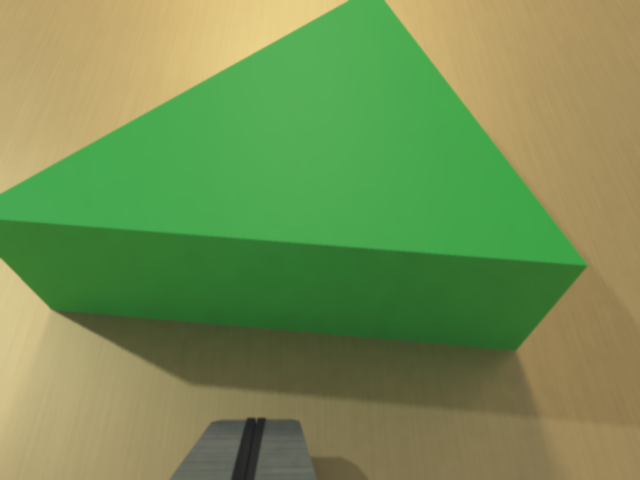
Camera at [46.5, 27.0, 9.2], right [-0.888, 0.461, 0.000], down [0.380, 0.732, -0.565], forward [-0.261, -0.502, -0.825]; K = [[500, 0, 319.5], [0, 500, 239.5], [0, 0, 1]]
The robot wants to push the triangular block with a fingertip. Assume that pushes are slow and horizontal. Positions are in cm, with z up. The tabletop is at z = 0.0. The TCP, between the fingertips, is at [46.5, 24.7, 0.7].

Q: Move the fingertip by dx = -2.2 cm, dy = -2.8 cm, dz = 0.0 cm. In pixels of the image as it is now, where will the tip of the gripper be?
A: [302, 253]

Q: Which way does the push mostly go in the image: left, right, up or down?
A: up

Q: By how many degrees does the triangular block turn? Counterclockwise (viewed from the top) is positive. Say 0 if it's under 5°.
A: 0

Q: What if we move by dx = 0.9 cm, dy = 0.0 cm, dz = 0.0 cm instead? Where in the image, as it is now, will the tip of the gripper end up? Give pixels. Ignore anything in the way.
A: [204, 459]
